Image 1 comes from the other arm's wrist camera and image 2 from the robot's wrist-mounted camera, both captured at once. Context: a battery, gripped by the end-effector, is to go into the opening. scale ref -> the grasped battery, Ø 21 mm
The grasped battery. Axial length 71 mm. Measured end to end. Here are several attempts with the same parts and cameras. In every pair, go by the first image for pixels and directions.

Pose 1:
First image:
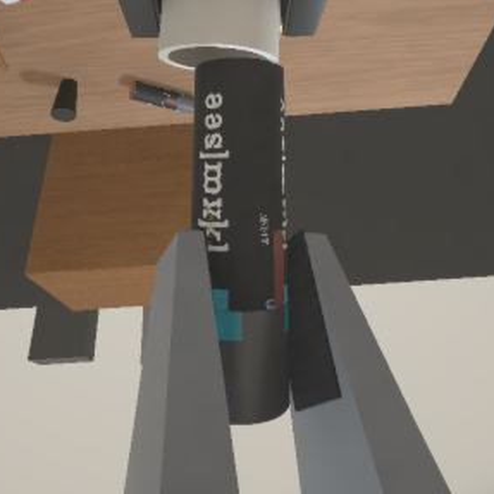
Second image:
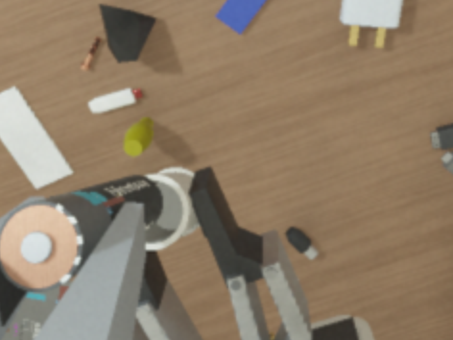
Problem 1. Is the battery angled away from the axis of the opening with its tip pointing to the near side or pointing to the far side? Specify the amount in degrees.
2.1° to the far side

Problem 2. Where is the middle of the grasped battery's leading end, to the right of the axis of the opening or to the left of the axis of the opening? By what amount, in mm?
5.0 mm right

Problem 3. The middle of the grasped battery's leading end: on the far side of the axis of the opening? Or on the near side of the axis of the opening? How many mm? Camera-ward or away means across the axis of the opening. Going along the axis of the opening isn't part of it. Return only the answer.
4.8 mm to the far side
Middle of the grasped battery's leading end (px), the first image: [239, 68]

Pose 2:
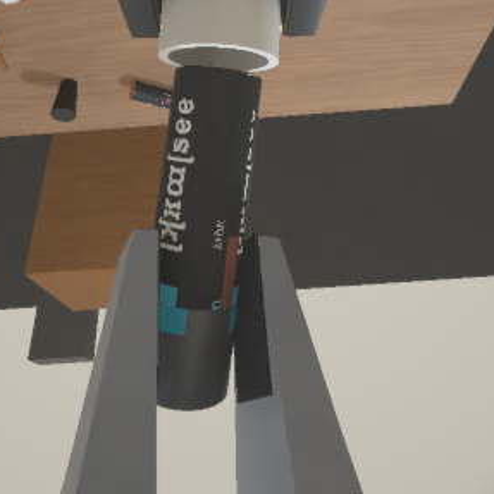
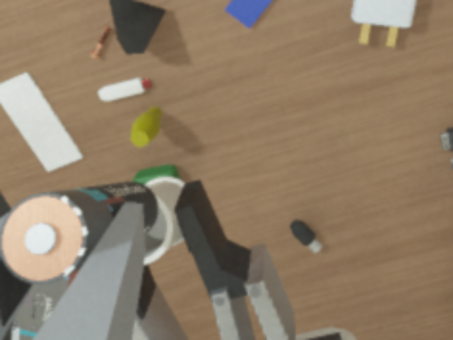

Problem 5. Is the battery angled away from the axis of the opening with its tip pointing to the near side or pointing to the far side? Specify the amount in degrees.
2.9° to the near side

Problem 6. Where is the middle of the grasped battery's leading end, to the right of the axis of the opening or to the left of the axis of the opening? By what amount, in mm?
0.3 mm right

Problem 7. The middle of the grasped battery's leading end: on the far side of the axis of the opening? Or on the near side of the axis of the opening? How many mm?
7.0 mm to the far side
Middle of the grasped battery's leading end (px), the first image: [218, 73]

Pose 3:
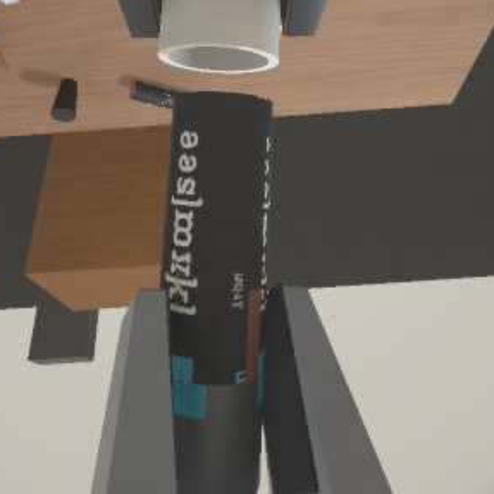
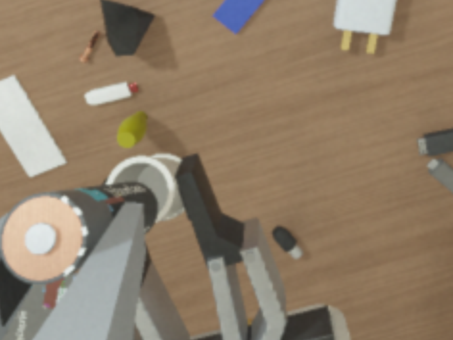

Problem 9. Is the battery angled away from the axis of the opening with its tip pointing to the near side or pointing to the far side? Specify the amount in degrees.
0.0°

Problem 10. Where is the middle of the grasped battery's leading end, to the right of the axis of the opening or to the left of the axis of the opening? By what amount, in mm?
1.6 mm right

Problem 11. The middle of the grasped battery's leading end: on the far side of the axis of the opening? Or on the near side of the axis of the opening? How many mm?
5.9 mm to the near side
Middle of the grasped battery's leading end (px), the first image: [223, 99]

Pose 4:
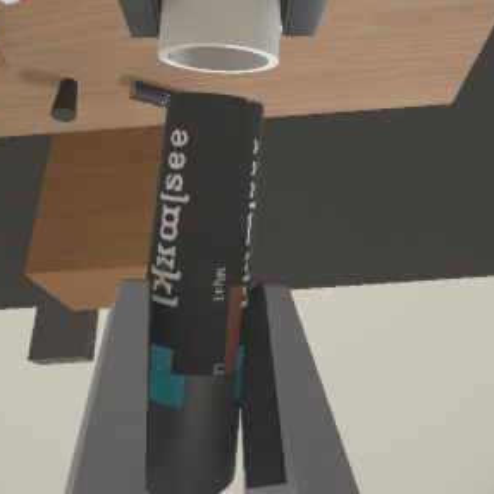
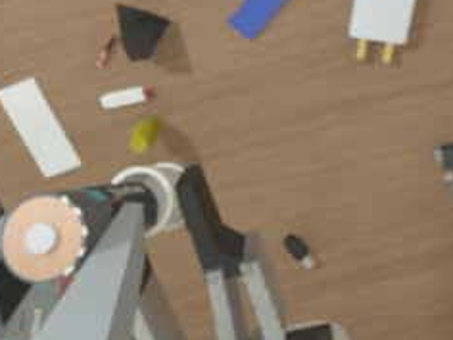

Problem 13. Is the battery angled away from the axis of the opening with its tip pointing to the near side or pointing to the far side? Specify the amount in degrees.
0.9° to the far side

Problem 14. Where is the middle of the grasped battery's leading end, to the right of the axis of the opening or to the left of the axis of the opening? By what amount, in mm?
0.1 mm right

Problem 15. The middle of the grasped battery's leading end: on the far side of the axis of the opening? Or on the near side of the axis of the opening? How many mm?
2.3 mm to the near side
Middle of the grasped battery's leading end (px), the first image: [216, 100]

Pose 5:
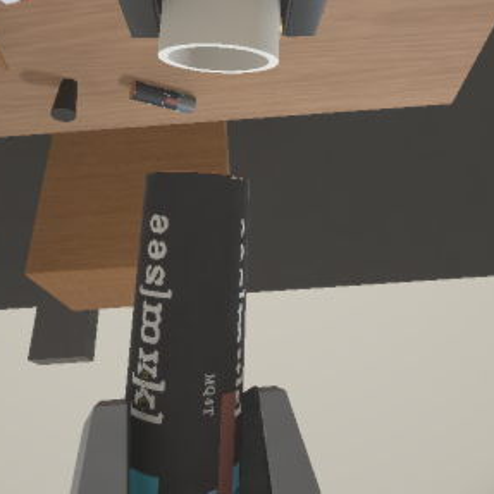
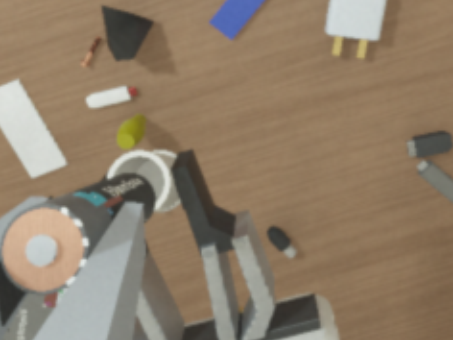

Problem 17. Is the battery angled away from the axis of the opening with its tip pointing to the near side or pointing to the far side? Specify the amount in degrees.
5.9° to the far side

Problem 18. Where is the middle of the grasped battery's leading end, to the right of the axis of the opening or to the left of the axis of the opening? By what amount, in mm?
2.8 mm left

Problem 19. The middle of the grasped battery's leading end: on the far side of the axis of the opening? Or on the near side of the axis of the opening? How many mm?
6.4 mm to the near side
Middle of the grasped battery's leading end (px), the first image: [198, 176]
